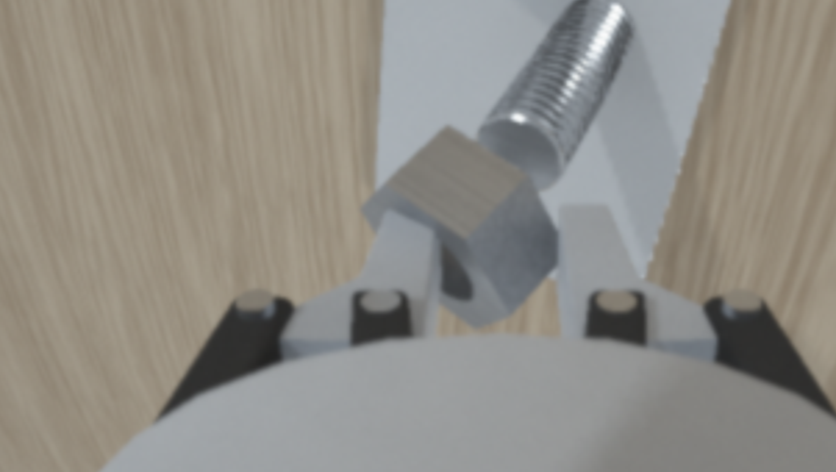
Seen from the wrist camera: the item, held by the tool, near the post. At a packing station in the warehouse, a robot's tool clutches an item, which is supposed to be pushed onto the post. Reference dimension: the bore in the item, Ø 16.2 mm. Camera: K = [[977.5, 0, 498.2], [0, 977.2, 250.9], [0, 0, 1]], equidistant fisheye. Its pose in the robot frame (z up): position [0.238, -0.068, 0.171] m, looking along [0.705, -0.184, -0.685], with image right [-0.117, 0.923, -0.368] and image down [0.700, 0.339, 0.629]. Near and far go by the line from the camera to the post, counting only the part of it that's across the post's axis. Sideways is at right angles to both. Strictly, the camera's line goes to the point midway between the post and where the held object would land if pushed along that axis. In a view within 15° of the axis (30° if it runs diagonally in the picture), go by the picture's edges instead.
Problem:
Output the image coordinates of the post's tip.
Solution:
(518, 156)
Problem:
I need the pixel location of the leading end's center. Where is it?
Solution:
(491, 200)
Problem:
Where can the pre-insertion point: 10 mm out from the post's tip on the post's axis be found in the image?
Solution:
(495, 192)
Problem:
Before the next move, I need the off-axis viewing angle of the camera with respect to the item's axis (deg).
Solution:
65
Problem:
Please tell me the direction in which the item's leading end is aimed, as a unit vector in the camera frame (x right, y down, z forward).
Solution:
[0.64, -0.66, 0.39]
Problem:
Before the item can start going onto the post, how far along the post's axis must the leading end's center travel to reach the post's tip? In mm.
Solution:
13.8 mm
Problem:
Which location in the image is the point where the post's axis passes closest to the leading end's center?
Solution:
(485, 207)
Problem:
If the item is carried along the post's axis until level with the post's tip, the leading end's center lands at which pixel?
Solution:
(523, 149)
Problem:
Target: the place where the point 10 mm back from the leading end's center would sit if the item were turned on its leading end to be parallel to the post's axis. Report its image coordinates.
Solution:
(465, 241)
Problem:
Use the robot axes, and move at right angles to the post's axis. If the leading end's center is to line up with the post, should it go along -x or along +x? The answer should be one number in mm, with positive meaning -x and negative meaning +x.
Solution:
-1.8
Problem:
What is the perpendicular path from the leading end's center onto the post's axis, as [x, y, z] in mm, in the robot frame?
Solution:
[1.8, -0.8, 0.0]
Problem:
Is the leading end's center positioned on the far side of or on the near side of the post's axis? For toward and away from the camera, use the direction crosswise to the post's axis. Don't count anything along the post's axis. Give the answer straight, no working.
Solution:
Near side
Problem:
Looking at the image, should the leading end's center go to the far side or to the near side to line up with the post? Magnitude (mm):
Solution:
1.9 mm to the far side
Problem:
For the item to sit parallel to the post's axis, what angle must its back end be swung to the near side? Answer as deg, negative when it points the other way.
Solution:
20
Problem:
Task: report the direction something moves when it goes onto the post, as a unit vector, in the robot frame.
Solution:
[0.00, 0.00, -1.00]
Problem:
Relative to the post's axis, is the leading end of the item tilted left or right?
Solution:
Right
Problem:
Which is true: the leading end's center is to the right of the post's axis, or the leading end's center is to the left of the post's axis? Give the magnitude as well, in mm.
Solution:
0.2 mm right
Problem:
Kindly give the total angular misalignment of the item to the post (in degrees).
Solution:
23
